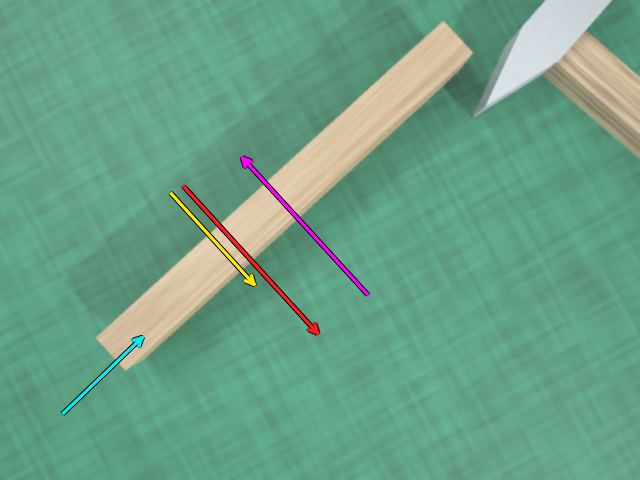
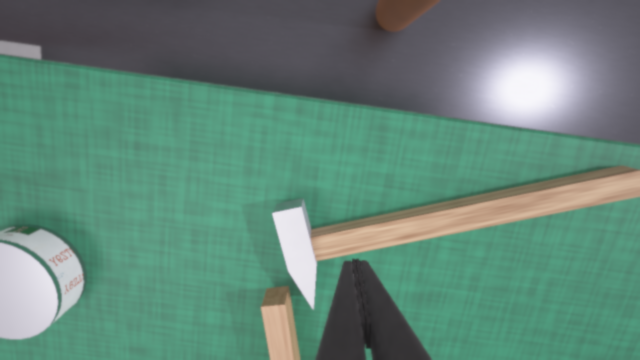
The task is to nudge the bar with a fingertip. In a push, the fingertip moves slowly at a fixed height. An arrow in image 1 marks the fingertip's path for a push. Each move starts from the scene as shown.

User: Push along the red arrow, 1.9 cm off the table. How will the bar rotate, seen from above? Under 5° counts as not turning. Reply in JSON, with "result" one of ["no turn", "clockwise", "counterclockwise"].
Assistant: {"result": "counterclockwise"}

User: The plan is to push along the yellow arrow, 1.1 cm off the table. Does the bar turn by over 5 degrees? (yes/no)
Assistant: yes
